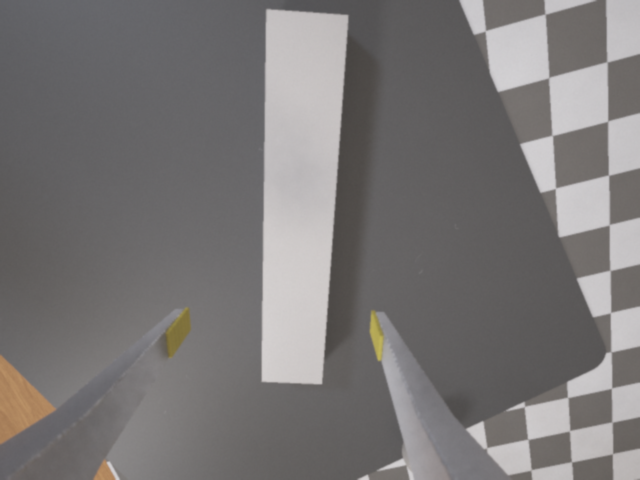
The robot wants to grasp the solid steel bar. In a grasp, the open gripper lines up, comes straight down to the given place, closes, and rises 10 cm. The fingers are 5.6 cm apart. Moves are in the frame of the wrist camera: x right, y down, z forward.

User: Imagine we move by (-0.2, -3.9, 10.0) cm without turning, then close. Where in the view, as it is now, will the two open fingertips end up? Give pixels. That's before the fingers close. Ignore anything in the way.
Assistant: (250, 215) and (342, 217)

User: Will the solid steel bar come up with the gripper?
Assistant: Yes

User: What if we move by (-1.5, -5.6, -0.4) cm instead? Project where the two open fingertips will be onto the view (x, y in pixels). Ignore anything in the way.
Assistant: (133, 135) and (321, 139)

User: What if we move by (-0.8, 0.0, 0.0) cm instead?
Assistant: (165, 318) and (345, 321)
